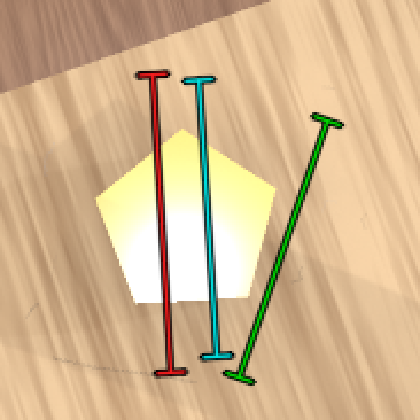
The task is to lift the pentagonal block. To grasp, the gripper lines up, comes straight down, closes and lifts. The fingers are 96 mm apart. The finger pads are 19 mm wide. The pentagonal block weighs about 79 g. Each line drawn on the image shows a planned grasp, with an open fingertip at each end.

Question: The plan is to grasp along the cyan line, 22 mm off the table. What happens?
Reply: It's held firmly, and lifts cleanly.
